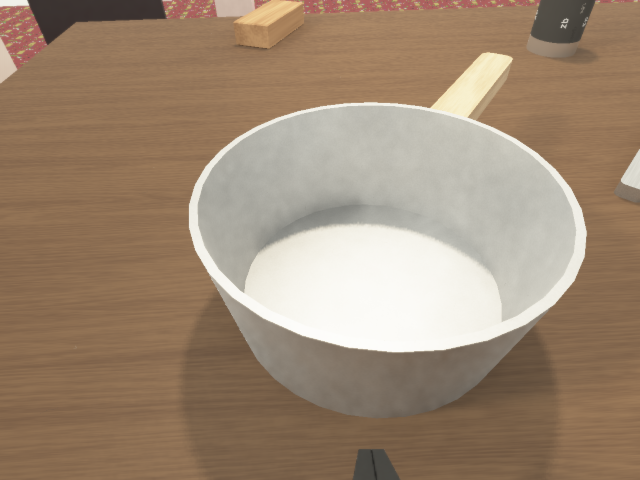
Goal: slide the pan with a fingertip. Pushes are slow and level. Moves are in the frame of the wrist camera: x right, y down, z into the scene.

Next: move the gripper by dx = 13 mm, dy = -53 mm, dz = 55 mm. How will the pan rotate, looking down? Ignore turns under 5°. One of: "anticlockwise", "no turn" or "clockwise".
no turn
